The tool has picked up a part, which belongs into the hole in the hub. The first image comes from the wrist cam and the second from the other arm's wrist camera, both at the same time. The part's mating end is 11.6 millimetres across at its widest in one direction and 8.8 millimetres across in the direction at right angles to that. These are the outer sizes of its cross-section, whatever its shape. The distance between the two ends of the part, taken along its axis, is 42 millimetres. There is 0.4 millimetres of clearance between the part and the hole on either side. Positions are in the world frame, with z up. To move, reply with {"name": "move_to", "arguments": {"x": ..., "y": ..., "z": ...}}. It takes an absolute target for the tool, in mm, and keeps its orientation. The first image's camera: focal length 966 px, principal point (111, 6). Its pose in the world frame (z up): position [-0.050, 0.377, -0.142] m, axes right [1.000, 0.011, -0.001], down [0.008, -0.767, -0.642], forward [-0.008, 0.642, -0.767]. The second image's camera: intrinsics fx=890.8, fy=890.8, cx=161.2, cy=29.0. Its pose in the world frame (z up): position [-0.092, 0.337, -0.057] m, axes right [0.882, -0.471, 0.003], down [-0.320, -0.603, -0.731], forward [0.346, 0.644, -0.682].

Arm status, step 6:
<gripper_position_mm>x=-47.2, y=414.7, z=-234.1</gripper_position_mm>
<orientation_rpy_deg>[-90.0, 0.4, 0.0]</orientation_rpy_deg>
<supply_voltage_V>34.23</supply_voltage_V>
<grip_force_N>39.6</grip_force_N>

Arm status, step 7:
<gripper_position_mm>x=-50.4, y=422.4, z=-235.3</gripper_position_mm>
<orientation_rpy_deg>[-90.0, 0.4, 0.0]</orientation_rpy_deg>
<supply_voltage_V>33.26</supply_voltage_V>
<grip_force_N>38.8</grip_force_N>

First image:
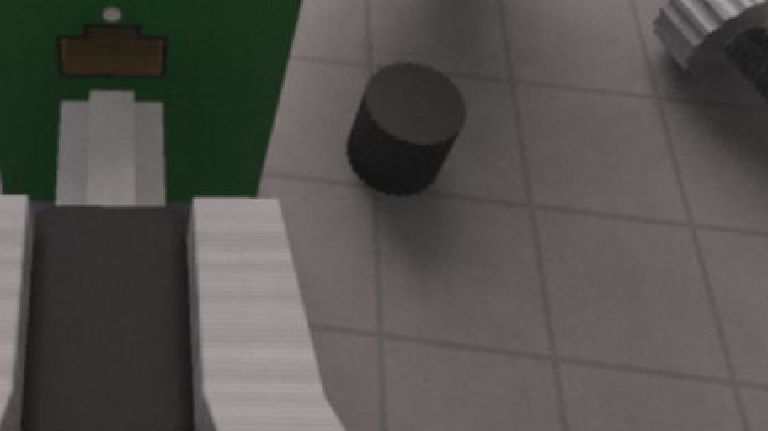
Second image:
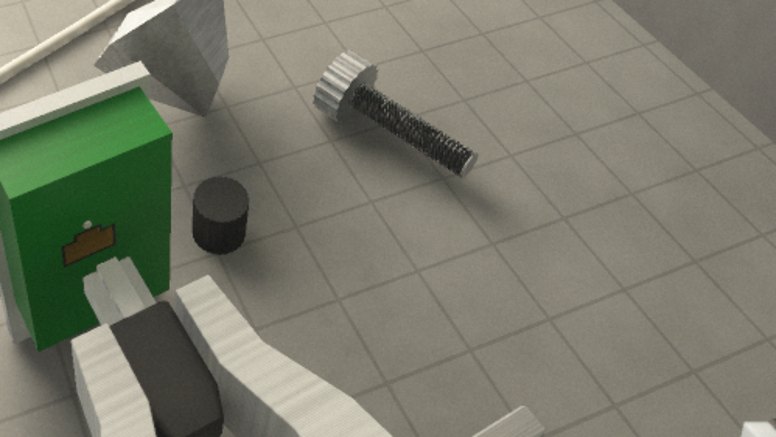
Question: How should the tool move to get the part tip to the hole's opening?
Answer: {"name": "move_to", "arguments": {"x": -50.5, "y": 431.8, "z": -236.3}}
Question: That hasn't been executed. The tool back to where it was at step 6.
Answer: {"name": "move_to", "arguments": {"x": -47.2, "y": 414.7, "z": -234.1}}
